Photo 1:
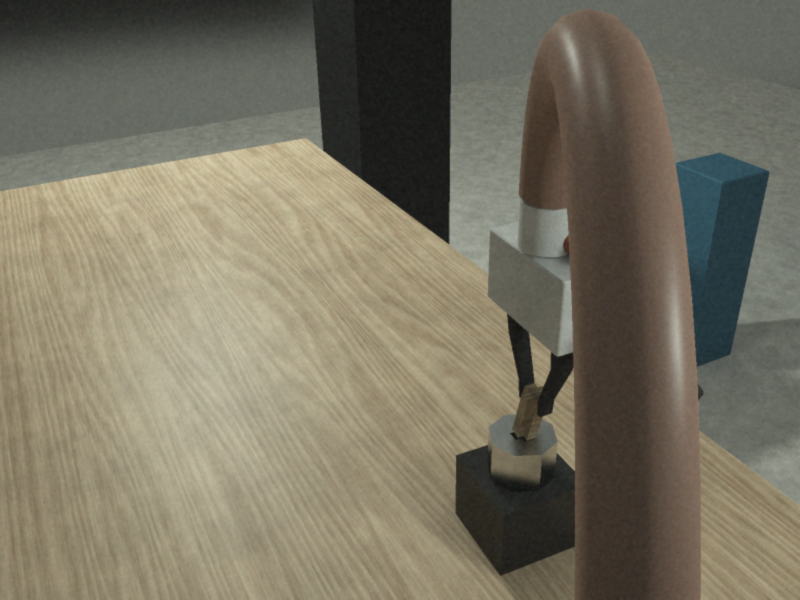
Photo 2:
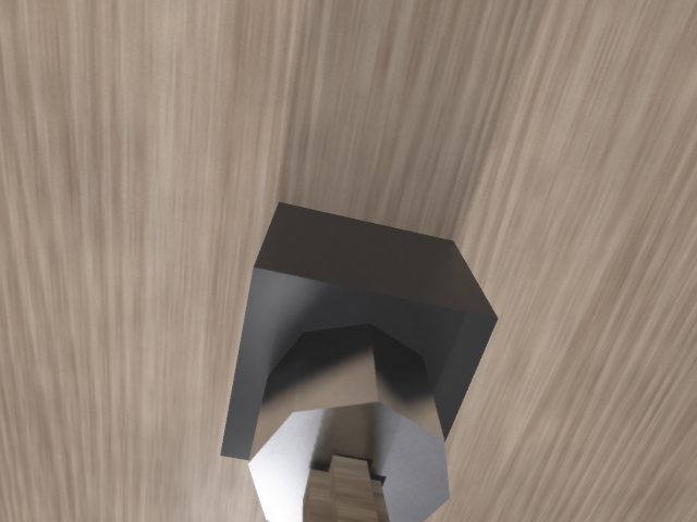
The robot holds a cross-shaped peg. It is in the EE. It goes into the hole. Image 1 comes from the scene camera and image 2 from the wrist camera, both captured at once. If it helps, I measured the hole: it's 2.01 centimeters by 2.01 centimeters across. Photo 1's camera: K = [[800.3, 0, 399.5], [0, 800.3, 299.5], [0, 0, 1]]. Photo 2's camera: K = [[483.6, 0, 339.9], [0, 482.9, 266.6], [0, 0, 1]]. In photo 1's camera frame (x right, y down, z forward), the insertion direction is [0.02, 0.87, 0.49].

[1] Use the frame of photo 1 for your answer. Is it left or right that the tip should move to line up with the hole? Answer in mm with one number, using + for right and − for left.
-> -1.4

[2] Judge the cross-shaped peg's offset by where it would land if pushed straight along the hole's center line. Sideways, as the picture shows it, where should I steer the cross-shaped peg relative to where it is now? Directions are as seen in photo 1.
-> Further left

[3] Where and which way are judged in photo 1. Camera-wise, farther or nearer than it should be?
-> Farther

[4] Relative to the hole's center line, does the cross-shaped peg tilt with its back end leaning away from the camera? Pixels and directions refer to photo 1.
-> No

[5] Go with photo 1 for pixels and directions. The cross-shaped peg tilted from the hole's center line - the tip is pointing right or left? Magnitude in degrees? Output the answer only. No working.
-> 8° left
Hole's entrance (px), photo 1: (523, 433)
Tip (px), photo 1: (525, 430)
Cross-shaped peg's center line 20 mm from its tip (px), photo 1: (529, 415)
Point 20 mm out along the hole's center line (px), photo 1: (524, 414)
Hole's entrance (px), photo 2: (347, 482)
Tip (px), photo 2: (341, 488)
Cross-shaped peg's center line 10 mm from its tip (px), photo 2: (343, 513)
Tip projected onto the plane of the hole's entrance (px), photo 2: (341, 481)
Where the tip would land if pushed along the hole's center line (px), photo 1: (524, 432)

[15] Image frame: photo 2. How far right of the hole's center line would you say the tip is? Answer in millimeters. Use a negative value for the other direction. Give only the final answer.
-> -1.6

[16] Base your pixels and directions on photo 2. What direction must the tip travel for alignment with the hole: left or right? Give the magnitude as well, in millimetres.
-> 1.6 mm right
